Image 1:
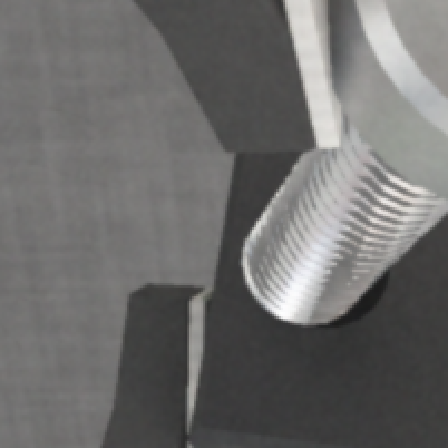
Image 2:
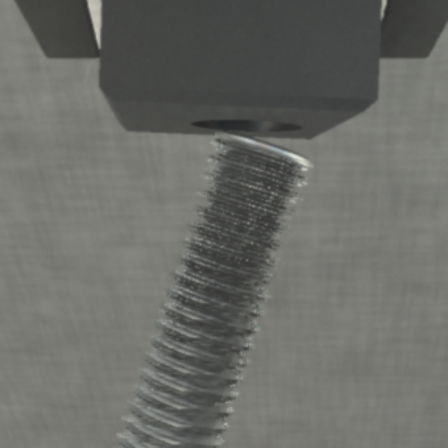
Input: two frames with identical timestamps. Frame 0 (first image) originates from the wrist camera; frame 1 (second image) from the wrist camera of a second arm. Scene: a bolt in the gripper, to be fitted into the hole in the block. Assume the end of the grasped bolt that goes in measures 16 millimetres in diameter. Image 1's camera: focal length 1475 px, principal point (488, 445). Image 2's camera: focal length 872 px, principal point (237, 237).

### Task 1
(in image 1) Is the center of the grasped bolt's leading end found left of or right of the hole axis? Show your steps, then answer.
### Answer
Tip at (301, 267), hole at (325, 266)
Gap along the axis ≈ 3.0 mm
Pushed straight in, it lands at (302, 275)
Its miss has a component of 23.6 px left
Scale that way ≈ 7.72 px/mm
Offset = 23.6 / 7.72 = 3.1 mm
Answer: left
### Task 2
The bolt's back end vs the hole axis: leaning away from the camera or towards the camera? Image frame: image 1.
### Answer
towards
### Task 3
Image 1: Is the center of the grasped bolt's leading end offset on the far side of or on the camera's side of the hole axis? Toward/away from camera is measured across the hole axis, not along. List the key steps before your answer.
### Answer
Image 1: tip at (301, 267), hole at (325, 266)
Image 2: tip at (265, 145), hole at (246, 126)
Let g be the gap along the axis, d the offset away from image 1's camera, and s the offset to the right in image 1
s ≈ -3.1 mm
In image 1 it looks -0.2 mm out along the axis: 0.33 g + 0.94 d + 0.02 s = -0.2
In image 2 it looks 2.8 mm out along the axis: 0.99 g + 0.1 d + 0.01 s = 2.8
Solving: g = 3.0 mm, d = -1.2 mm
Answer: camera's side
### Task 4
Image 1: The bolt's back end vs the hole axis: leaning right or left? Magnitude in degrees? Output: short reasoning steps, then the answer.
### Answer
Tip at (301, 267)
50 mm back along its center line: (431, 113)
If it were straight, that would be at (288, 94)
The difference has a component of 142.3 px right
At about 10.42 px/mm, that's 142.3 / 10.42 = 13.7 mm
Its back end leans asin(13.7 / 50) = 16° that way, so its tip points left
Answer: right, 16°
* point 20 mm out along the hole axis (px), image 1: (323, 209)
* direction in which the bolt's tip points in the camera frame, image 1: [-0.37, 0.19, 0.91]
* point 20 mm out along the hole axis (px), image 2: (241, 258)
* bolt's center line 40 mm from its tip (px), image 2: (182, 399)
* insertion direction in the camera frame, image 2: [0.04, -1.00, -0.03]
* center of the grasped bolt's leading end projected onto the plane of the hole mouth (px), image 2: (266, 125)
